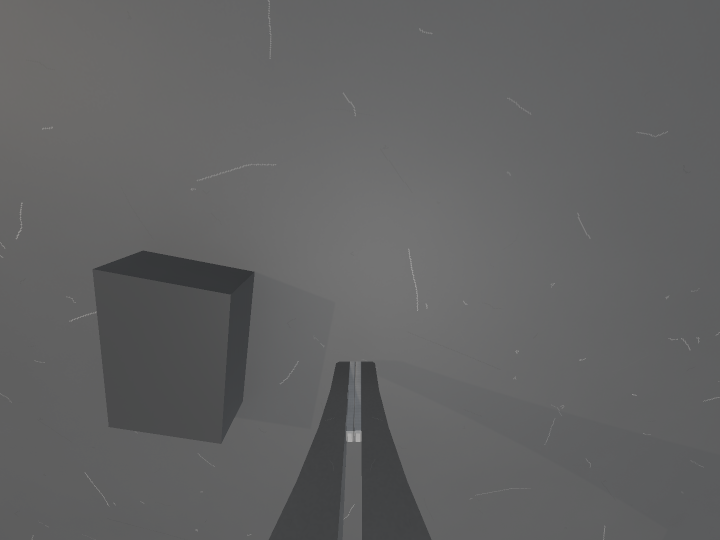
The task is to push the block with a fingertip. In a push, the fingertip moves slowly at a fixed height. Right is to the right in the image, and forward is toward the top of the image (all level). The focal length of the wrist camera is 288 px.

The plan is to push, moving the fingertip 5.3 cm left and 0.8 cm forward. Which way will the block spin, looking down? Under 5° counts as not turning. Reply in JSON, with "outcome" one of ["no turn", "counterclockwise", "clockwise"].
{"outcome": "no turn"}

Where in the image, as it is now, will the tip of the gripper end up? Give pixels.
[216, 346]

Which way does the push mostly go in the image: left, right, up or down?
left

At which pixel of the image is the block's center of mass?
[182, 348]

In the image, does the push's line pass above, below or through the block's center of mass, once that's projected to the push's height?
Through it
